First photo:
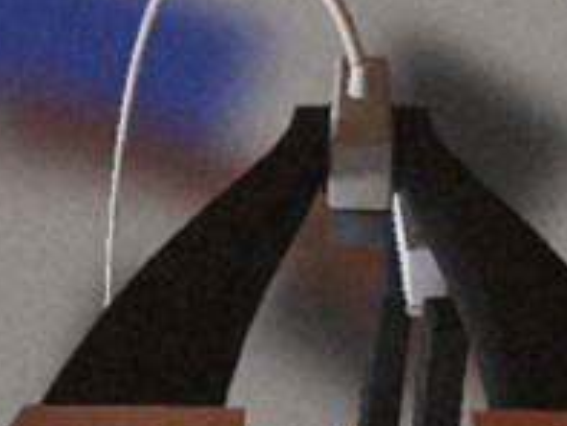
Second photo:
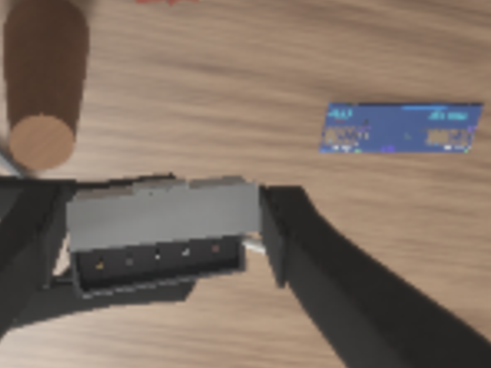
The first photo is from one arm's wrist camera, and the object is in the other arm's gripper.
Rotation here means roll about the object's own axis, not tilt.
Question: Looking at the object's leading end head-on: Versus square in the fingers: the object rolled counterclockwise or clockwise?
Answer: clockwise
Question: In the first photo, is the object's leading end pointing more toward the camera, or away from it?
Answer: toward
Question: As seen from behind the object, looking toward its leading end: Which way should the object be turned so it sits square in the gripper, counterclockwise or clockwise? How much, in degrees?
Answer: clockwise, 6 deg
